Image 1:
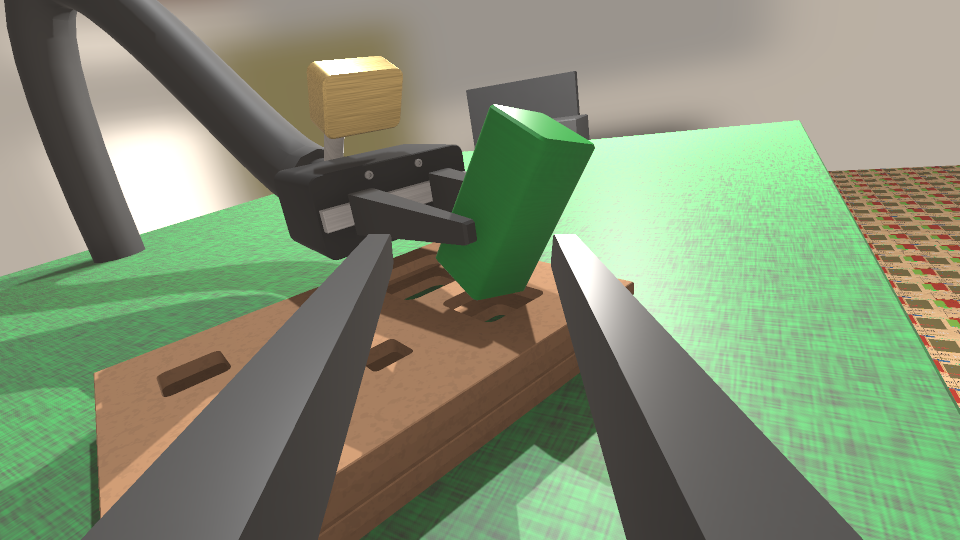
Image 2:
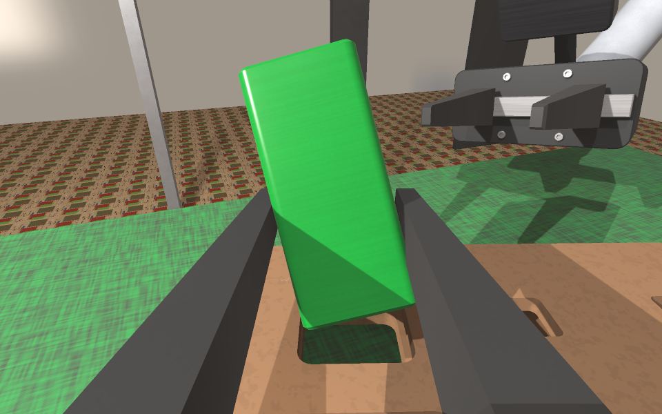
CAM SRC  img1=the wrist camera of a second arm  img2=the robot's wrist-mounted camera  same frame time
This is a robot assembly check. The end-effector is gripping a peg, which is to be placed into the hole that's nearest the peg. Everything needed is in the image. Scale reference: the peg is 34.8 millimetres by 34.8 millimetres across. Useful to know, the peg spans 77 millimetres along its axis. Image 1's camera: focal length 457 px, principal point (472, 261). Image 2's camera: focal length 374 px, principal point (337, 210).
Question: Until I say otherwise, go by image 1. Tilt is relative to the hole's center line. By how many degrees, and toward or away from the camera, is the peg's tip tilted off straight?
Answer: 13 degrees, away from the camera.

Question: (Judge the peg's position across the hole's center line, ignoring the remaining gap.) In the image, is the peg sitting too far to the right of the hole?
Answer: No

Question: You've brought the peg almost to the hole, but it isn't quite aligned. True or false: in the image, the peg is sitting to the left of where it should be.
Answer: True

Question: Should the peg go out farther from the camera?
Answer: No

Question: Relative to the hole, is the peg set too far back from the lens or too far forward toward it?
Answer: Too far back from the lens, 2.7 mm.

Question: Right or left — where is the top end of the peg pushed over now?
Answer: It is pushed over to the right.
